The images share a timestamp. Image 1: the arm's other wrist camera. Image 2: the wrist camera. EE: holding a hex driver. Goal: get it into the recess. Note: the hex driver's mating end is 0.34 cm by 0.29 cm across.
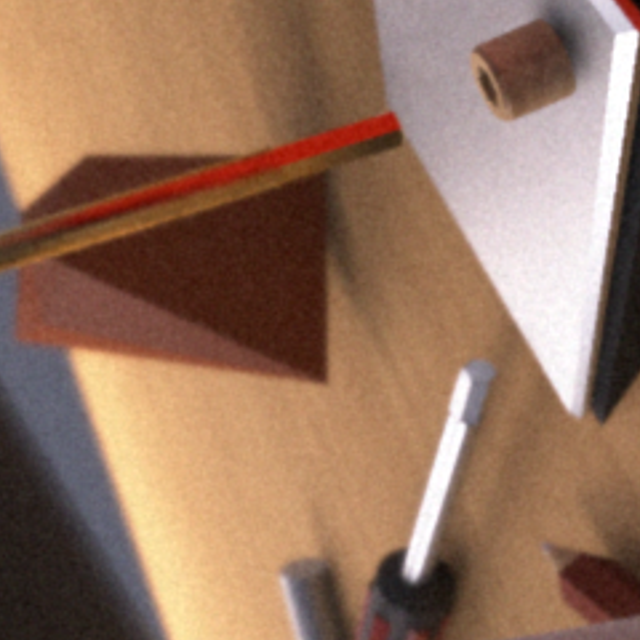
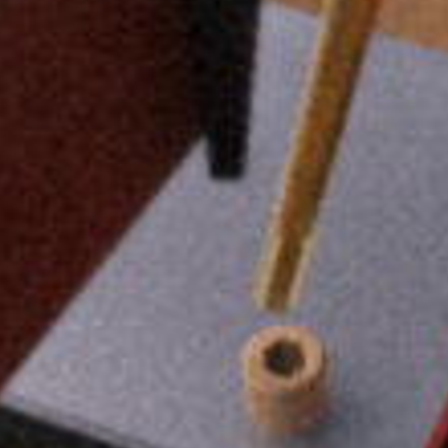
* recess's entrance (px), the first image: (487, 86)
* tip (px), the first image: (396, 127)
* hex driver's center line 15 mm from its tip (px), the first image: (215, 184)
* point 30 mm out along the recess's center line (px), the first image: (128, 240)
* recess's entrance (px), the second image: (284, 357)
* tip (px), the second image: (274, 297)
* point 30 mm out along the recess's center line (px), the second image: (264, 91)
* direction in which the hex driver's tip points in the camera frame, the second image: [-0.21, 0.70, 0.68]
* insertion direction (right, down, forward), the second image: [-0.01, 0.78, 0.63]
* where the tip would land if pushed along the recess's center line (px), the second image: (279, 354)
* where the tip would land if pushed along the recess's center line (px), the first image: (486, 89)

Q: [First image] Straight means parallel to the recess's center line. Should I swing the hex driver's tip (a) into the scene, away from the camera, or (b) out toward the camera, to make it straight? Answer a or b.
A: b

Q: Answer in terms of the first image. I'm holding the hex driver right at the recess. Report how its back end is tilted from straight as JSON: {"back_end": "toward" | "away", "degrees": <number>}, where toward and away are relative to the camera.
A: {"back_end": "toward", "degrees": 11}

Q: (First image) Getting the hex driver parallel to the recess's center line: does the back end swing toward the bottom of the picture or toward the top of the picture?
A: down

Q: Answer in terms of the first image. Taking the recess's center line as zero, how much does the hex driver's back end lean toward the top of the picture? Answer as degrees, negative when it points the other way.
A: 6

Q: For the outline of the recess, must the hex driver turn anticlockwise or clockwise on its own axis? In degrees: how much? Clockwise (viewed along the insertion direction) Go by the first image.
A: clockwise, 21 deg

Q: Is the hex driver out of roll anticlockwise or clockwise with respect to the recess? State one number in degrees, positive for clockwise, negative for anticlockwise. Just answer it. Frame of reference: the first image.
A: -21
